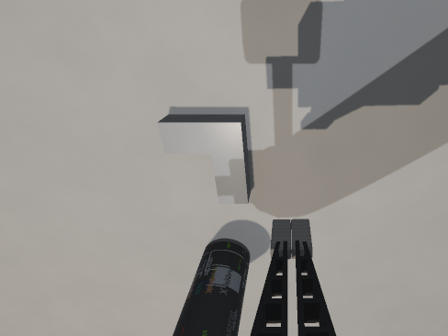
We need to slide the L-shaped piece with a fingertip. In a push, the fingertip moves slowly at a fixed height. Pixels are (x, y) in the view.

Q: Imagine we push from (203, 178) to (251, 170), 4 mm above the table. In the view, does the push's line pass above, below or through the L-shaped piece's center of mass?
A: Below it

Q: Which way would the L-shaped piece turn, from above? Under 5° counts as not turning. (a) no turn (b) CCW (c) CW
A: b
